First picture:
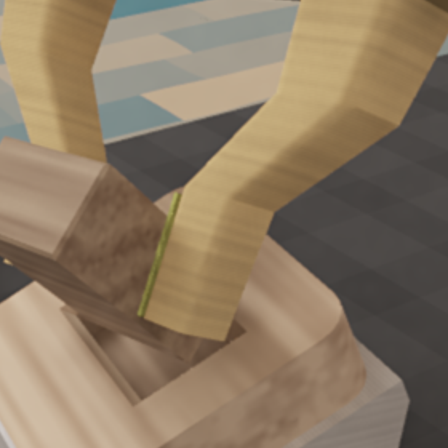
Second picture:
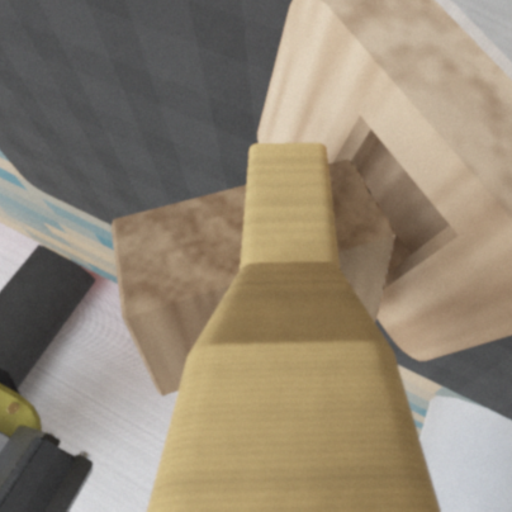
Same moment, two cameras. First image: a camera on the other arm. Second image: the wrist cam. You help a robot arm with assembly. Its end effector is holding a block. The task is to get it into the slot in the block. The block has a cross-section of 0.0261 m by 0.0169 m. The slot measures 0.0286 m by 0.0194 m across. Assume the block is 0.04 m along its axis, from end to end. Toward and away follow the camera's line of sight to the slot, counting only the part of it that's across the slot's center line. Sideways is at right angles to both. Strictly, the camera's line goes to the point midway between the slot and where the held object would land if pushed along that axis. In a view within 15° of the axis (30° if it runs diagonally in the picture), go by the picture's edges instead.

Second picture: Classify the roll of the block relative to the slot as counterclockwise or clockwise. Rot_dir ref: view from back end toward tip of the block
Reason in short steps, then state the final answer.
Across its tip, its midline runs from [347, 209] to [385, 278]
Matched to the slot, that would run from [349, 202] to [382, 285]
So it's rolled about 20° counterclockwise
So: counterclockwise
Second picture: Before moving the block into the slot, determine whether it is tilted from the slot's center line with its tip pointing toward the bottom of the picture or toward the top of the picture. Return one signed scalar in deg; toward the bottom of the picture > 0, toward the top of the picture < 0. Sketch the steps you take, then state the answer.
Tip at [365, 242]
30 mm back along its center line: [197, 293]
If it were straight, that would be at [218, 343]
The difference has a component of 54.0 px toward the top of the picture
At about 6.51 px/mm, that's 54.0 / 6.51 = 8.3 mm
Its back end leans asin(8.3 / 30) = 16° that way, so its tip points toward the bottom of the picture
So: 16
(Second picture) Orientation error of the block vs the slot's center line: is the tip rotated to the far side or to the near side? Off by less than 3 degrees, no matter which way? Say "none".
near side
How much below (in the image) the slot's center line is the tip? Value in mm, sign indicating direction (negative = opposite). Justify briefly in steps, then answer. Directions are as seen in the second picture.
Tip at [365, 242], slot at [372, 212]
Gap along the axis ≈ 3.7 mm
Pushed straight in, it lands at [380, 231]
Its miss has a component of 20.4 px toward the bottom of the picture
Scale that way ≈ 5.71 px/mm
Offset = 20.4 / 5.71 = 3.6 mm
So: 3.6
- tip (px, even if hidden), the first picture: [160, 301]
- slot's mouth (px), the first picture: [147, 319]
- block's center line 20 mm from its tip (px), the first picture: [97, 249]
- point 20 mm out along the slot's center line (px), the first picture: [106, 243]
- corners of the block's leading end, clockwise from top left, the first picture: [133, 247], [233, 281], [190, 360], [92, 319]
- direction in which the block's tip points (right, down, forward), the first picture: [0.64, 0.46, 0.62]
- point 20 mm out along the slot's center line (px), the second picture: [281, 272]
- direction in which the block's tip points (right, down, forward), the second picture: [0.94, -0.23, 0.25]
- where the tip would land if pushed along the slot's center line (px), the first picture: [167, 314]
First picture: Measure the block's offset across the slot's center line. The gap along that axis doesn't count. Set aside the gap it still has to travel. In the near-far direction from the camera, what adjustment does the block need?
Move it farther from the camera.
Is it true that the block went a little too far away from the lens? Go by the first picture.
No
